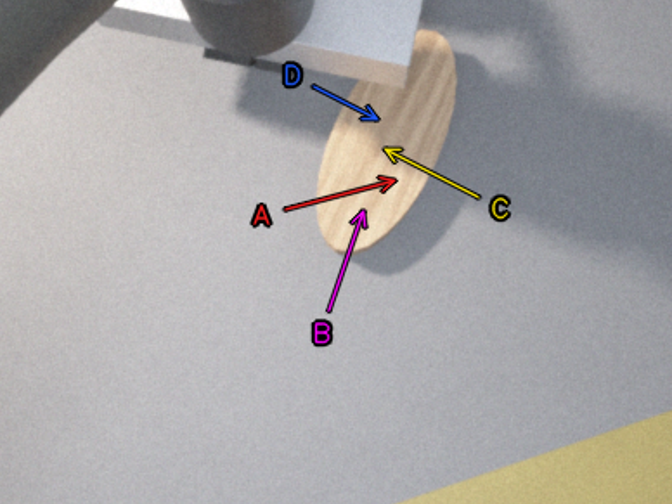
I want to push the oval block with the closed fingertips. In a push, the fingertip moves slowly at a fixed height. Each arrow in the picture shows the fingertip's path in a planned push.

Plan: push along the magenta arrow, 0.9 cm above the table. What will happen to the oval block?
It slides along with almost no turn.

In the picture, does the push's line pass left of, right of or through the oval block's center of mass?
Through it

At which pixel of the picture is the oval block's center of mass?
(386, 144)
